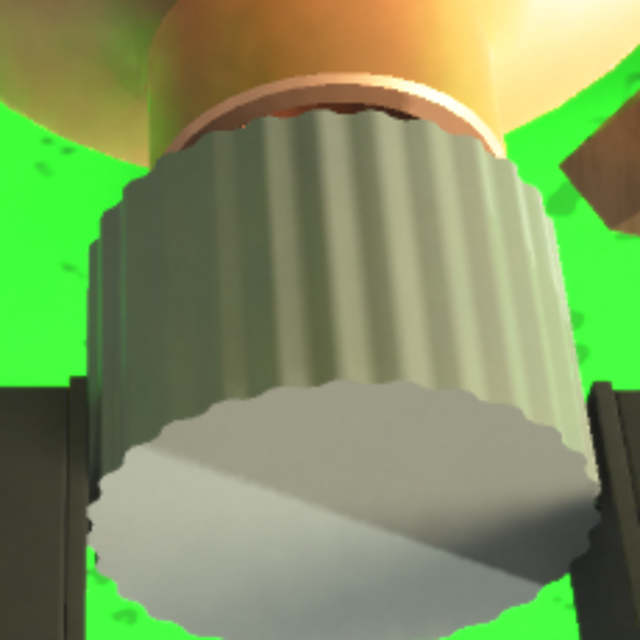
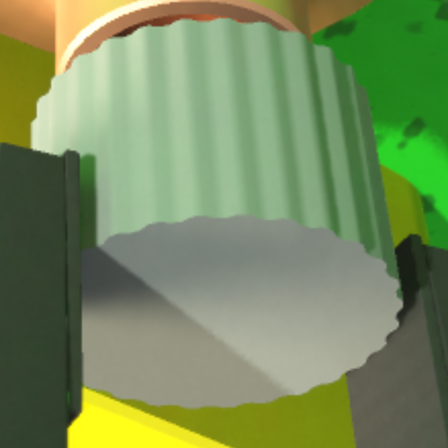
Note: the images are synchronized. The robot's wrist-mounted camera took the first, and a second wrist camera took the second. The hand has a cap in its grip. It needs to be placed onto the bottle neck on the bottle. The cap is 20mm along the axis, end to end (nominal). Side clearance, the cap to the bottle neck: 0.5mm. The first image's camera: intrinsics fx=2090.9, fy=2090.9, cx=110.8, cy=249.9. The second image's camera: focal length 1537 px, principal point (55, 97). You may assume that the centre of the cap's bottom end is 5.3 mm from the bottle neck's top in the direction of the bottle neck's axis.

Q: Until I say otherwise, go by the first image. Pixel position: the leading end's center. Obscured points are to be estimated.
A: (319, 268)

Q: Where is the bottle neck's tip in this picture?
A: (328, 203)

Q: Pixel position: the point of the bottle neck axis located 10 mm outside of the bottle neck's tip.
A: (339, 324)

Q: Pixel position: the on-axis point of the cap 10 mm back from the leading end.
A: (330, 396)

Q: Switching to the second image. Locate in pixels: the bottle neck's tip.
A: (185, 85)

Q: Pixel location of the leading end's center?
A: (200, 130)

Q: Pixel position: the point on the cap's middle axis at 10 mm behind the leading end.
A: (207, 223)

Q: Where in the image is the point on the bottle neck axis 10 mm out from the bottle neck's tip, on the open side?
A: (192, 173)

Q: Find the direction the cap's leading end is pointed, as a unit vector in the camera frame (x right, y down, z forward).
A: [0.00, -0.77, 0.63]

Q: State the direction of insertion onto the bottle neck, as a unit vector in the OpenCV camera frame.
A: [0.00, -0.77, 0.63]

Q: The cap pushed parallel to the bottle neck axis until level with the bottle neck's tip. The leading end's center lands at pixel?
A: (196, 85)

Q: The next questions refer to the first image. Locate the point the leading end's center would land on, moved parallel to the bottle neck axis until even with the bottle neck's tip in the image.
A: (314, 206)

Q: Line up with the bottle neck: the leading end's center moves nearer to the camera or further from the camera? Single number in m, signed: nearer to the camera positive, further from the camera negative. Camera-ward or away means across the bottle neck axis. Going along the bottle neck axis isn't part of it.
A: +0.0002

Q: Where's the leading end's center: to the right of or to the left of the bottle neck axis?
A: Left
